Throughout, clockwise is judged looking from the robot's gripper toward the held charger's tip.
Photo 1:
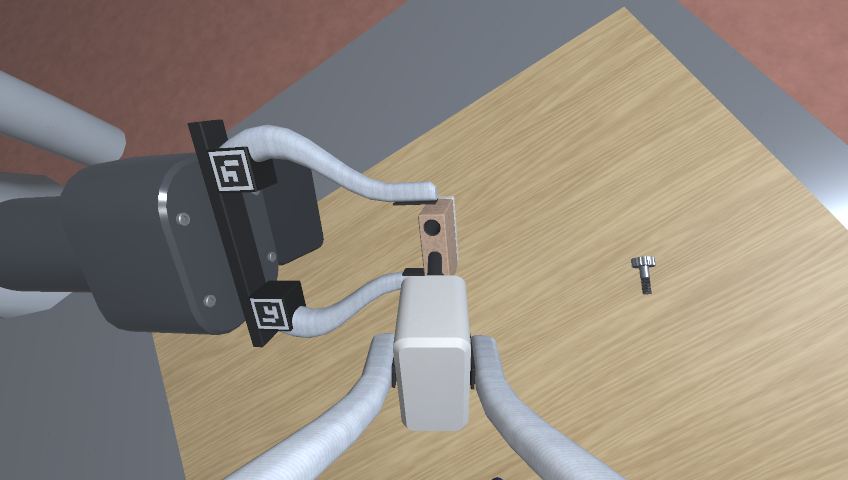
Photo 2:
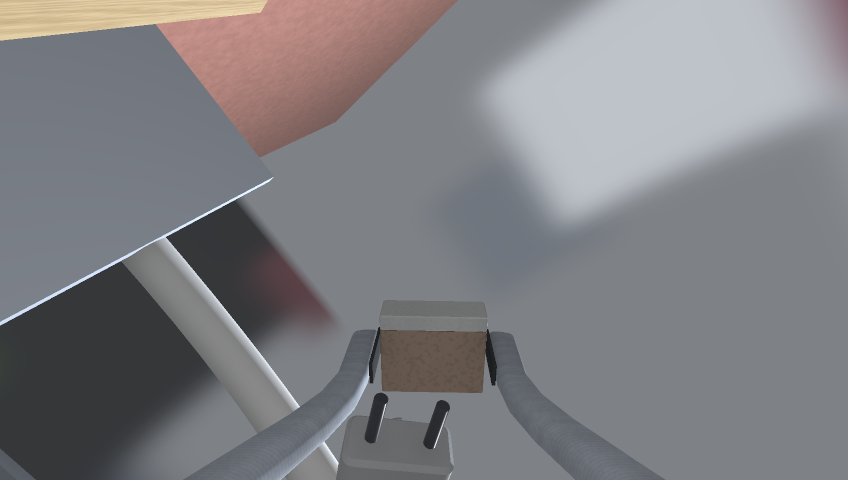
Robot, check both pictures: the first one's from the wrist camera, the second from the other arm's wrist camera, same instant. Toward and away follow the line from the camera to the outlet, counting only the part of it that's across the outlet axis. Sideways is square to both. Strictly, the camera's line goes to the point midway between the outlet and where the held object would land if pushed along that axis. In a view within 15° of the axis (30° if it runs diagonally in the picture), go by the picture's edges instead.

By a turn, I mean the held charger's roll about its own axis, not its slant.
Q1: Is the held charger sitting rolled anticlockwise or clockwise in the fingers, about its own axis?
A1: Anticlockwise
